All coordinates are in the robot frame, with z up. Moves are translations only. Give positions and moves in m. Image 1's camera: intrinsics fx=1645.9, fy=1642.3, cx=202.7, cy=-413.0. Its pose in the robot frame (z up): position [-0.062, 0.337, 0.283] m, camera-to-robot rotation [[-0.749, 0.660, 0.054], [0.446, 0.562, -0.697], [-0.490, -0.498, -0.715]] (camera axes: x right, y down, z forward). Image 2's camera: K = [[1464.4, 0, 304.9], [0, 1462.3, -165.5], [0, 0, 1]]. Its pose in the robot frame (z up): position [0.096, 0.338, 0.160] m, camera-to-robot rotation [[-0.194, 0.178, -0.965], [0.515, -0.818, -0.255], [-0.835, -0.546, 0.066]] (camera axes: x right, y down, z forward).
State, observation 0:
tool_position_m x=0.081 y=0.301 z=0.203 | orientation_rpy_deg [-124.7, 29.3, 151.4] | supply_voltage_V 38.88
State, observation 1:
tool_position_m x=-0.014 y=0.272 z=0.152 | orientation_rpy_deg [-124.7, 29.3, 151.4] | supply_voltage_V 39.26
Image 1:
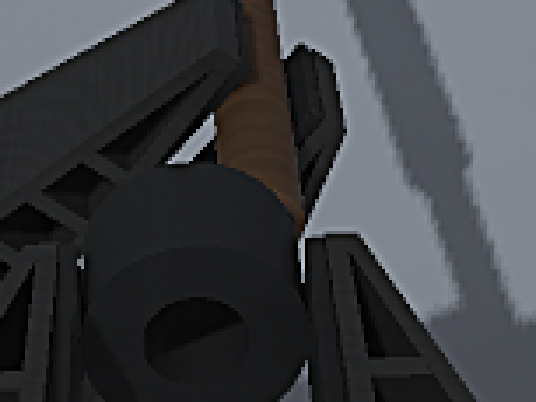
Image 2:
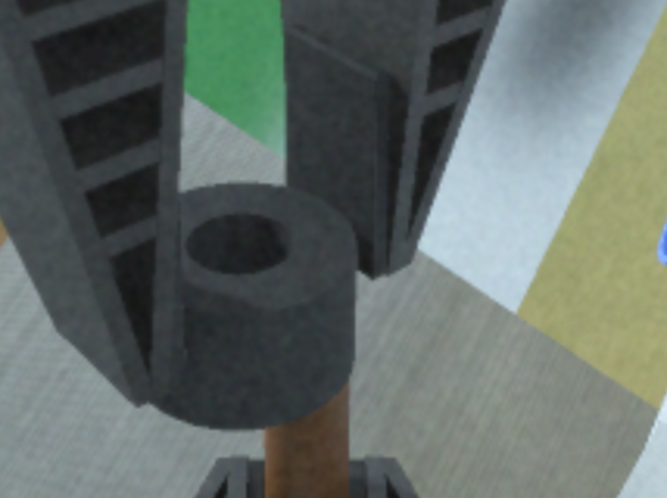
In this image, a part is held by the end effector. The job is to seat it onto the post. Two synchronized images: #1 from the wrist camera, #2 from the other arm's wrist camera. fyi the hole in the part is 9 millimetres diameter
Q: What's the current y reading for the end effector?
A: 0.272

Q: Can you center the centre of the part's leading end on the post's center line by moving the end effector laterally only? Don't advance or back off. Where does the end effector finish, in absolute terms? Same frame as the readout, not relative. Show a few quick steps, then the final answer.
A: Now at x=-0.014 y=0.272 z=0.152
Move by x=-0.005 y=0.003 z=-0.004
x: -0.014 - 0.005 = -0.019
y: 0.272 + 0.003 = 0.275
z: 0.152 - 0.004 = 0.148
So: x=-0.019 y=0.275 z=0.148

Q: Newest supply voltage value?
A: 39.26 V
